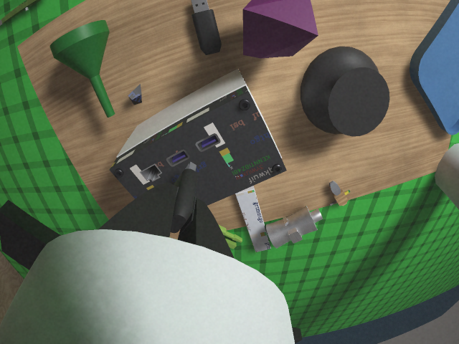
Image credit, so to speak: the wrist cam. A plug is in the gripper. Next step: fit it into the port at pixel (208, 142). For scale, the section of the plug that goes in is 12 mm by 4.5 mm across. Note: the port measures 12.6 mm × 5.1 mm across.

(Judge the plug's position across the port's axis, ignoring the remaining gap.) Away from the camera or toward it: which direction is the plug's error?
Away from the camera.
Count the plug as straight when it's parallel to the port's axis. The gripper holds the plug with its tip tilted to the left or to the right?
The tip is tilted to the right.
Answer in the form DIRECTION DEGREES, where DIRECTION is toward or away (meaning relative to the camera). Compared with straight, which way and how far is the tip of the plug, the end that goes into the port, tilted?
away 3.0
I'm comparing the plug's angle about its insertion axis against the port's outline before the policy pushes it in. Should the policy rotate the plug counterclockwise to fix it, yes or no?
No.
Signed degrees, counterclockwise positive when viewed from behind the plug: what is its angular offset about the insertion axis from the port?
+26.4
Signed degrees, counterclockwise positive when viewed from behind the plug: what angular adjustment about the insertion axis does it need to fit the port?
-26.4
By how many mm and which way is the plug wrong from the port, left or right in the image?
9.8 mm left
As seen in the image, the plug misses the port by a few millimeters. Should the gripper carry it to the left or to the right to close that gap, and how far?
To the right, 9.8 mm
